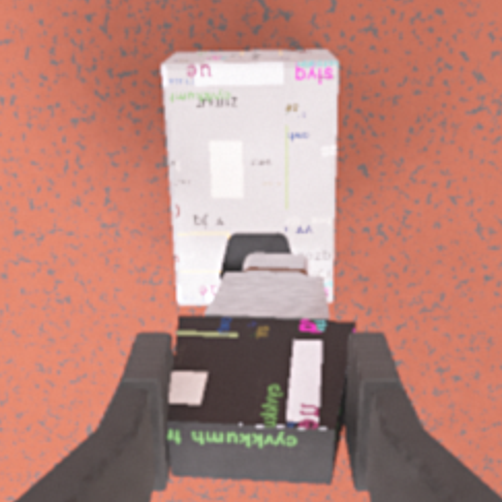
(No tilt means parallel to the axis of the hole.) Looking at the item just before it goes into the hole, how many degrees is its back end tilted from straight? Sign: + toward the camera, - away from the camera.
-7°
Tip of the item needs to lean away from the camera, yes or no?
Yes
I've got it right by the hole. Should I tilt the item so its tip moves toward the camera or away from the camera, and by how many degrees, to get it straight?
Tip away from the camera, 7°
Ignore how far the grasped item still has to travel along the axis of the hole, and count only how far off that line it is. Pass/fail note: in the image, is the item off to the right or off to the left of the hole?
Off to the right
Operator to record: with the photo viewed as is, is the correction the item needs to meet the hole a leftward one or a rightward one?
Leftward
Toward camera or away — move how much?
3.5 mm away from the camera.
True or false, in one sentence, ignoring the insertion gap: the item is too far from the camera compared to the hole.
False, it is not too far from the camera.
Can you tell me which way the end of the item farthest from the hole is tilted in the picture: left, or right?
Left
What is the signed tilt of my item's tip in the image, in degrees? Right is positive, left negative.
5°
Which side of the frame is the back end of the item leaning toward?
Left
